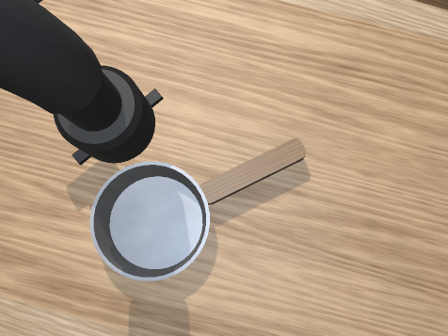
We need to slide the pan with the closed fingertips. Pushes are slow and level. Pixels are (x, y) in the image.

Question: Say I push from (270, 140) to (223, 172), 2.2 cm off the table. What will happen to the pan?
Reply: It slides along with almost no turn.
